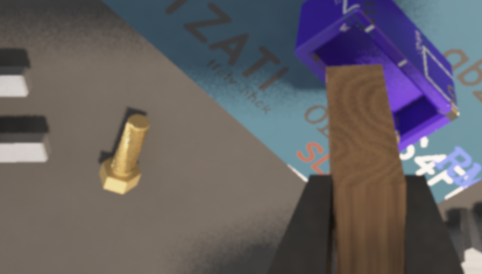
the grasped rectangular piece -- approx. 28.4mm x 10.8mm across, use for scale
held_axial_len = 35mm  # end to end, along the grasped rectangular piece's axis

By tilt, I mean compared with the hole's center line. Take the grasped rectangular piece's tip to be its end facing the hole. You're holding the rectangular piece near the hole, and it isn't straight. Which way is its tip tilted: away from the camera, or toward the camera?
away

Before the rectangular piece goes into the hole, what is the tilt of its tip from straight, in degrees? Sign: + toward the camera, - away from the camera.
-4°

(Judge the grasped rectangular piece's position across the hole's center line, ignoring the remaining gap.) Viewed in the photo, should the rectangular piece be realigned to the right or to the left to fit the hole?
Right

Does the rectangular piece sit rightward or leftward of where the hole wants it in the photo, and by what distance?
Leftward, 4.8 mm

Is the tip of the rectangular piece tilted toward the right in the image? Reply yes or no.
no

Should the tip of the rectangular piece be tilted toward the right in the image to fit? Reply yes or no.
yes

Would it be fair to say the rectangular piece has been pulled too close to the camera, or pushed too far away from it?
pushed

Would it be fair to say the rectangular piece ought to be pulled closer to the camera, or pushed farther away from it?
pulled

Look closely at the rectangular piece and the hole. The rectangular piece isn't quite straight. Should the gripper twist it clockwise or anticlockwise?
anticlockwise

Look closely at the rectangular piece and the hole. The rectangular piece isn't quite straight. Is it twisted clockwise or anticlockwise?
clockwise

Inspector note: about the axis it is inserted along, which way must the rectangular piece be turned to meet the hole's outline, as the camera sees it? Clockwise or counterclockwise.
counterclockwise
